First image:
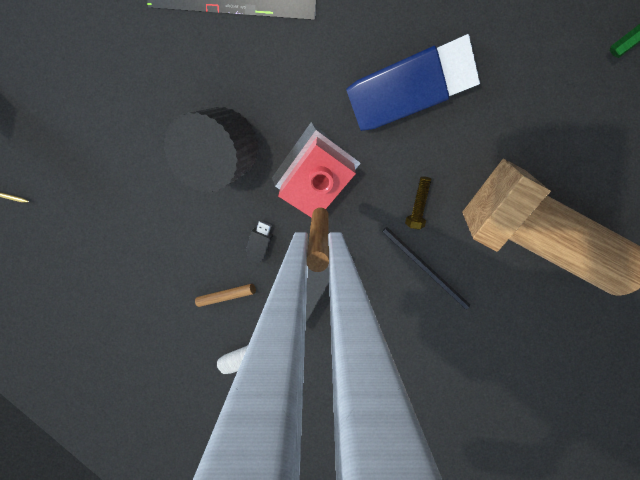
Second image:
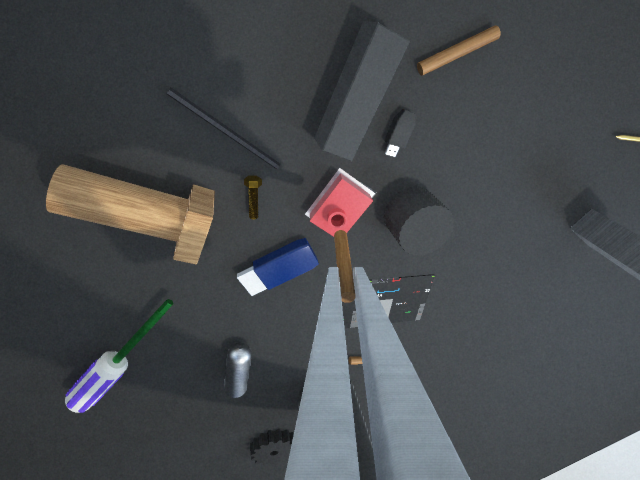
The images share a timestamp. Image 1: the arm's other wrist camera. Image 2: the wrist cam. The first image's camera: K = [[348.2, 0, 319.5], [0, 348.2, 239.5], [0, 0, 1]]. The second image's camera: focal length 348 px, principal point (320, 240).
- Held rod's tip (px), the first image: (320, 215)
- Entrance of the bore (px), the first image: (320, 182)
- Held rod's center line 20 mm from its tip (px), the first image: (319, 231)
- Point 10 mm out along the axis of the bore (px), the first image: (320, 191)
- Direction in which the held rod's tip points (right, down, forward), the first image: [0.02, -0.38, 0.92]
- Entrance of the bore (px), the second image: (337, 221)
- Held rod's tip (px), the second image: (340, 235)
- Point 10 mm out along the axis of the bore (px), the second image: (338, 227)
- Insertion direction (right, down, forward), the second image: [-0.03, -0.45, 0.89]
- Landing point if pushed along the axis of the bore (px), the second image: (336, 216)
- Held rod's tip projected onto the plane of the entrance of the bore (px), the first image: (321, 188)

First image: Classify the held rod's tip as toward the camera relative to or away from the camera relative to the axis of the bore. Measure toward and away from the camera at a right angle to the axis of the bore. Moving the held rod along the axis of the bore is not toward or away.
Away

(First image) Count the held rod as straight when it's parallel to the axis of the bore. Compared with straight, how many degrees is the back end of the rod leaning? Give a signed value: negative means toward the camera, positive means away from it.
-11°

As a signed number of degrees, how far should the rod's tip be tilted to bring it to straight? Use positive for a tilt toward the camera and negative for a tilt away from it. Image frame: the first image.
+11°
